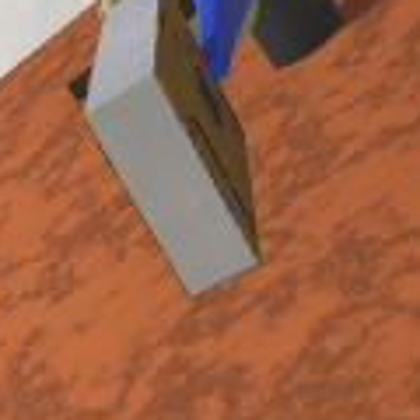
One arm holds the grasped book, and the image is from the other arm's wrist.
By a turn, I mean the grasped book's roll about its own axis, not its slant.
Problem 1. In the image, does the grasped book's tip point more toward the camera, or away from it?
toward
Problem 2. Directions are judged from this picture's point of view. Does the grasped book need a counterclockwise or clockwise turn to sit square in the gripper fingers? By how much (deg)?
counterclockwise, 5°
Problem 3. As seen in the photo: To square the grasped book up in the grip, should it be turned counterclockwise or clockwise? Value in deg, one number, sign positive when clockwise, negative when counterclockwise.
-5
